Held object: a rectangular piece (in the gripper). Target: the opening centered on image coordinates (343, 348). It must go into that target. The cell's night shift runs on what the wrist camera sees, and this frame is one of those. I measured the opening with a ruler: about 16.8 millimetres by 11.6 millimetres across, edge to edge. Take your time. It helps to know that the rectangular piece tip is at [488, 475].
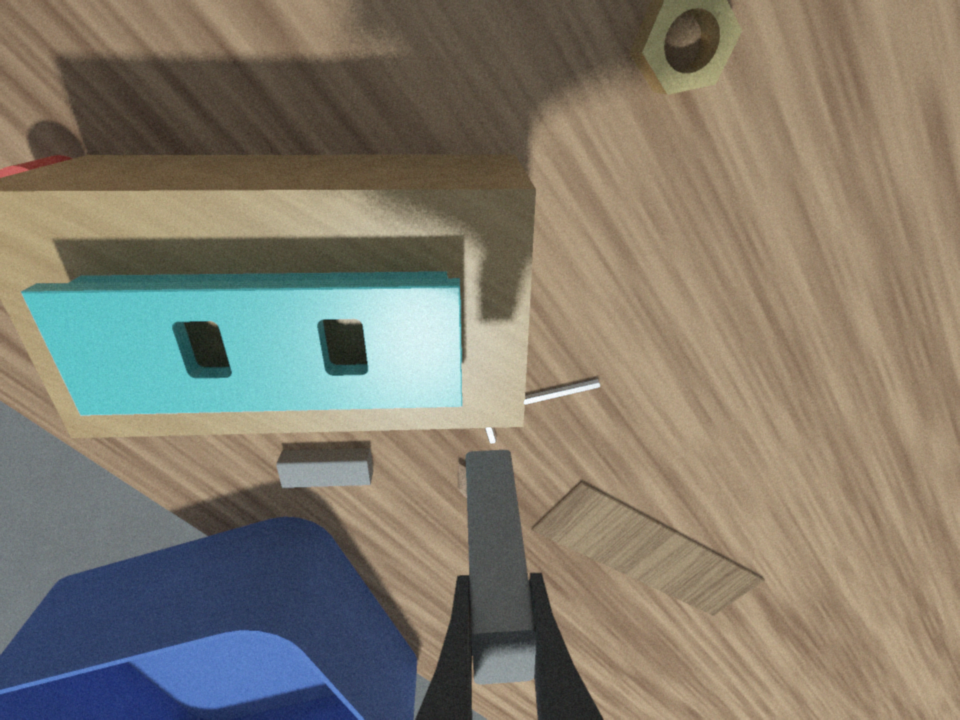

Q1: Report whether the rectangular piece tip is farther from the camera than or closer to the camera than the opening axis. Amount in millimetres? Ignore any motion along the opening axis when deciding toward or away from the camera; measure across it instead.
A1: farther, 10.1 mm
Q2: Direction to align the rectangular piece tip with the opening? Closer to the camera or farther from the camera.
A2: closer
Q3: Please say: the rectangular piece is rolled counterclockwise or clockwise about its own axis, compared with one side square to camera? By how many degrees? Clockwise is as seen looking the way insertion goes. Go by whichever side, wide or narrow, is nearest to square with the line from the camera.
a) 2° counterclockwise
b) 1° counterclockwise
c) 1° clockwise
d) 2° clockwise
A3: d
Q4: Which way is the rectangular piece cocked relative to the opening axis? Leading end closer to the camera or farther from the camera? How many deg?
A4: closer, 2°
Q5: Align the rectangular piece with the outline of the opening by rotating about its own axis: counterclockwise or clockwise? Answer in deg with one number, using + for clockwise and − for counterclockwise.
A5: 2
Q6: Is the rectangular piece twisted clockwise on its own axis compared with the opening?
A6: no
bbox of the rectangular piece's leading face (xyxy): [465, 449, 511, 500]
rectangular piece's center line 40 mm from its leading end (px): [503, 656]
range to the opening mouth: 13.8 cm
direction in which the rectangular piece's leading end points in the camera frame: [-0.05, -0.53, 0.85]
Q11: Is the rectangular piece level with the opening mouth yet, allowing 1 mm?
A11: no
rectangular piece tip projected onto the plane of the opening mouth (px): [483, 397]
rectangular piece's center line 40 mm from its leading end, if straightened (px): [502, 652]
